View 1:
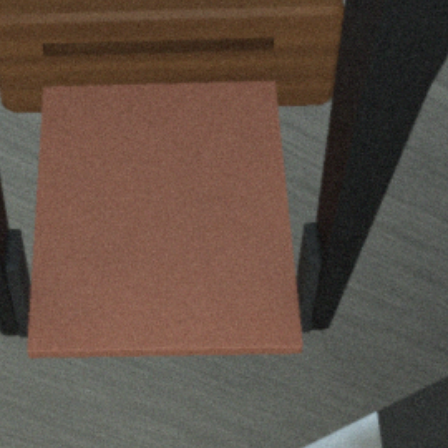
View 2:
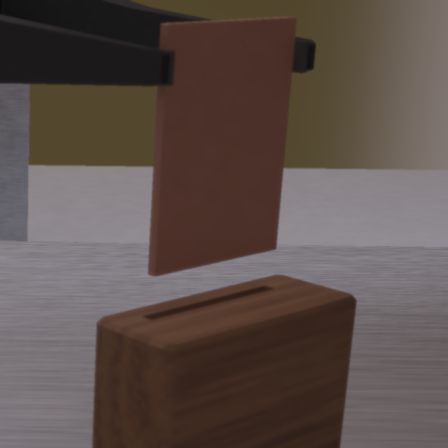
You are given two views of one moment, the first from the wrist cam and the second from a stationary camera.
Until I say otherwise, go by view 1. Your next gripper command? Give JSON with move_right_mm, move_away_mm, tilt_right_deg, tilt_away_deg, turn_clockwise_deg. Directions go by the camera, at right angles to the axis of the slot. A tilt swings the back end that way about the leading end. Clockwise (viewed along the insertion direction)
{"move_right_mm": 0.0, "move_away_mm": -0.3, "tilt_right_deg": 0, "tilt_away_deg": 0, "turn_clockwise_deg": 0}
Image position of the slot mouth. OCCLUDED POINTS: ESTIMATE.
(158, 47)
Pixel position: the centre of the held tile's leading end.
(158, 87)
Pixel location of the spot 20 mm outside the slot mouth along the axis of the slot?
(159, 124)
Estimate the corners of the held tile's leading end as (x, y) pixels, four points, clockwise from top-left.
(43, 86), (275, 80), (274, 88), (44, 94)
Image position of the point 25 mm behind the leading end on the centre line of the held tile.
(161, 192)
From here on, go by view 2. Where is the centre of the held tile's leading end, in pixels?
(214, 261)
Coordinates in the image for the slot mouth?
(210, 302)
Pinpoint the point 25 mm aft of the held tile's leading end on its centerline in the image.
(221, 160)
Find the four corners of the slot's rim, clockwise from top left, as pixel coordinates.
(141, 316), (264, 285), (275, 288), (151, 320)
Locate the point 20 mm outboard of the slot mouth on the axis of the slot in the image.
(216, 223)
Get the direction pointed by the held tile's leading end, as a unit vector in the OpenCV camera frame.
[-0.01, 0.94, 0.33]
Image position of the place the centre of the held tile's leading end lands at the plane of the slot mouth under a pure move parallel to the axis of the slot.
(211, 302)
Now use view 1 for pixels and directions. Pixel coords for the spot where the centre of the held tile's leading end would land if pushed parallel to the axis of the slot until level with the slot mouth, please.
(158, 48)
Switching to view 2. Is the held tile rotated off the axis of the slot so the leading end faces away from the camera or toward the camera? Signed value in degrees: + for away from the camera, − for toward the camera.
0
